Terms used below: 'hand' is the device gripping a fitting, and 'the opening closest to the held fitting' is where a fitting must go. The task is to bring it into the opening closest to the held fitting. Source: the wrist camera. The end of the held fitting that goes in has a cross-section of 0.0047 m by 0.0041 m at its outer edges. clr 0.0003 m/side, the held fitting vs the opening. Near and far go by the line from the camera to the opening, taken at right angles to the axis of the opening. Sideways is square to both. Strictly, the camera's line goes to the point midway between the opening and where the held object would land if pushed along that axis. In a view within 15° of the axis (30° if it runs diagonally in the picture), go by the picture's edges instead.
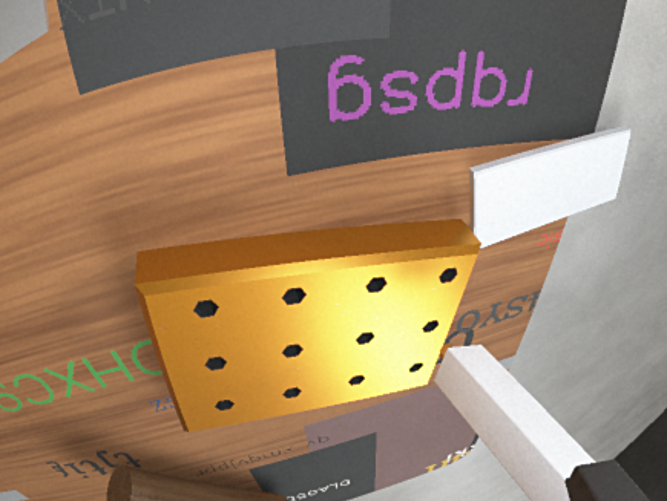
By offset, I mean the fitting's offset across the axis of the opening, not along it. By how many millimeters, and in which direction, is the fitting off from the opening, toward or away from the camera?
4.1 mm toward the camera
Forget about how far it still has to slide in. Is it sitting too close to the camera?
Yes
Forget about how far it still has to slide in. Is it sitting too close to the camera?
Yes
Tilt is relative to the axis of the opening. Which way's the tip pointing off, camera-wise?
Away from the camera.
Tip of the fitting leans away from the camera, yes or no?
Yes
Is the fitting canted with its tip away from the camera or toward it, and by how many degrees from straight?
Tip away from the camera, 8°
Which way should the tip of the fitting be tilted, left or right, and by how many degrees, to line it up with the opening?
Right, 9 degrees
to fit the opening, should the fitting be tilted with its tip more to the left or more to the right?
right
